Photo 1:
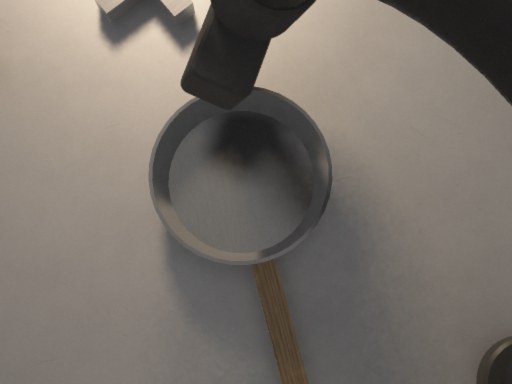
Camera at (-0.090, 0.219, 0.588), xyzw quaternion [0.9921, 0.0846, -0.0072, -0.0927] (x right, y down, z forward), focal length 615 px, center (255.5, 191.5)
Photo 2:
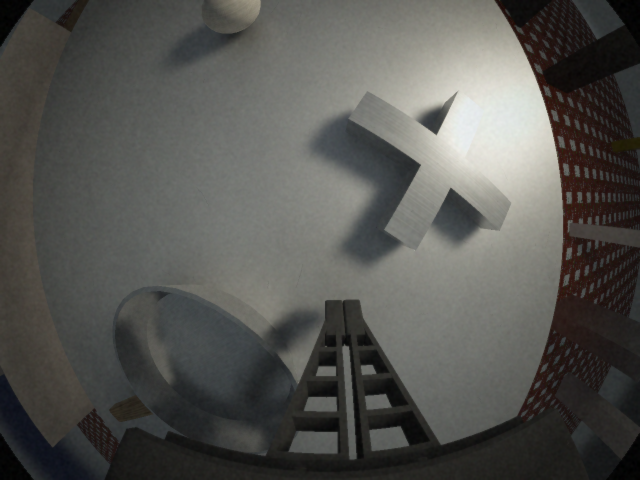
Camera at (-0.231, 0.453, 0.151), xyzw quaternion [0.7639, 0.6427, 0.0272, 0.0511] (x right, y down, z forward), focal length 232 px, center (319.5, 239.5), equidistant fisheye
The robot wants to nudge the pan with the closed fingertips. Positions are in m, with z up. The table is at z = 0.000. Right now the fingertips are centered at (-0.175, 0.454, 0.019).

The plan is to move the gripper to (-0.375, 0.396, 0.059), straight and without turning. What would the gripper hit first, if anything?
Nothing
